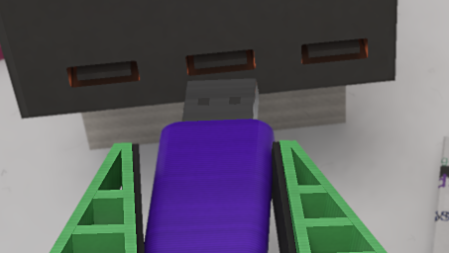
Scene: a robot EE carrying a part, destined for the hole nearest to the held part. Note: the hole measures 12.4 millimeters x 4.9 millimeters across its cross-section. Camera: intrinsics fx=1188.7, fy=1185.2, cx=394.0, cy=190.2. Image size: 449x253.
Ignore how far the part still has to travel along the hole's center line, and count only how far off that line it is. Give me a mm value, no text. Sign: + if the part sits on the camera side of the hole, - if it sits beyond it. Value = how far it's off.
4
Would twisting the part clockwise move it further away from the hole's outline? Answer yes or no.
No
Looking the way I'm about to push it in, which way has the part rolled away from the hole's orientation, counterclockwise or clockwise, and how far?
Counterclockwise, 3°.
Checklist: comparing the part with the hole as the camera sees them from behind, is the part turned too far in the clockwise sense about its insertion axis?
No
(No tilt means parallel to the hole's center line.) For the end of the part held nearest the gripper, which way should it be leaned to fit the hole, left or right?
right
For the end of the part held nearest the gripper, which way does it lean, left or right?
left
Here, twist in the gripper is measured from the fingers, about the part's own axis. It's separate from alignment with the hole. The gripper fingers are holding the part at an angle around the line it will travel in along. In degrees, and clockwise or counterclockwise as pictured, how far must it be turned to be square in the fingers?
11 degrees, clockwise
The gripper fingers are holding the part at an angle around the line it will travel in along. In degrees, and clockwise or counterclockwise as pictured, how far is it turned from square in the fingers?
11 degrees, counterclockwise
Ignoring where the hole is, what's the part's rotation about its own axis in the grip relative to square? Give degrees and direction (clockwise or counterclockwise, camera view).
11° counterclockwise
